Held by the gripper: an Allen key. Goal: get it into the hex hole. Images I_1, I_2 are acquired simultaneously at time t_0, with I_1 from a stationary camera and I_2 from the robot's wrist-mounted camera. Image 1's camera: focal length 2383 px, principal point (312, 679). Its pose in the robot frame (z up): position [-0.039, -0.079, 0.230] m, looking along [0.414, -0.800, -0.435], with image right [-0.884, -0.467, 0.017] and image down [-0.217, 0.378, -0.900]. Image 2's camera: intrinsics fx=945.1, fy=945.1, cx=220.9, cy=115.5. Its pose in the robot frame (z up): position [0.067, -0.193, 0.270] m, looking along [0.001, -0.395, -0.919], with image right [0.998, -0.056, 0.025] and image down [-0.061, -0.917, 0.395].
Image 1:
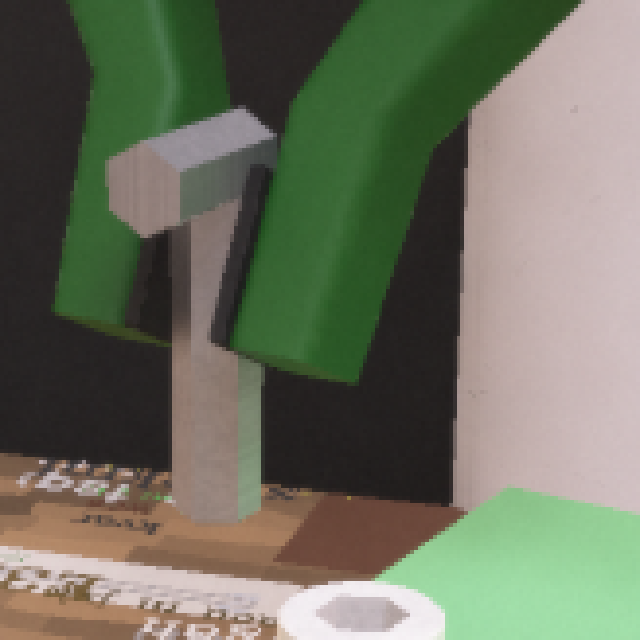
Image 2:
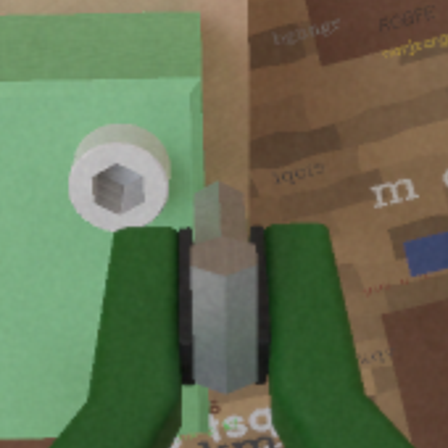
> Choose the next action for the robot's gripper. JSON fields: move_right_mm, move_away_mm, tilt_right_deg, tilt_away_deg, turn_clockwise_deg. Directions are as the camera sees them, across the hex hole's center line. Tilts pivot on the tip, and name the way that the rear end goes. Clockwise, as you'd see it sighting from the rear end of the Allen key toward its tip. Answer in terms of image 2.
{"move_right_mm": -15.3, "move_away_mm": 2.3, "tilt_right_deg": 0, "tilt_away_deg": 0, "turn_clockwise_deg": 0}
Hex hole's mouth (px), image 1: (362, 613)
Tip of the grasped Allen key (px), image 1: (217, 512)
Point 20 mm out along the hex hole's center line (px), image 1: (368, 409)
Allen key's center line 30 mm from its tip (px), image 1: (217, 198)
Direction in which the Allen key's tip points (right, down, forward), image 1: [-0.02, 0.90, 0.44]
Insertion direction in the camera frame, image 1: [-0.02, 0.90, 0.44]
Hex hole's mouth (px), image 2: (118, 189)
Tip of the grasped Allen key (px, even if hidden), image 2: (218, 204)
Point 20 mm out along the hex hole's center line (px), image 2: (107, 258)
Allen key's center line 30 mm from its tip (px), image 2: (224, 325)
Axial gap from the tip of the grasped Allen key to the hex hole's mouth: 7.1 mm
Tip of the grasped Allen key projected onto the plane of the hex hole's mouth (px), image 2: (217, 182)
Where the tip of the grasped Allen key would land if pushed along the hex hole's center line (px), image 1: (217, 581)

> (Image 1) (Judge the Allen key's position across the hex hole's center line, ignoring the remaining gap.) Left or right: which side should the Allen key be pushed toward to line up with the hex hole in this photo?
right

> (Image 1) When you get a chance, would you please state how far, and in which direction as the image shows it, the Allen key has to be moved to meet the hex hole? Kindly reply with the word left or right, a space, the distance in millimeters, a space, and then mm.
right 13.7 mm
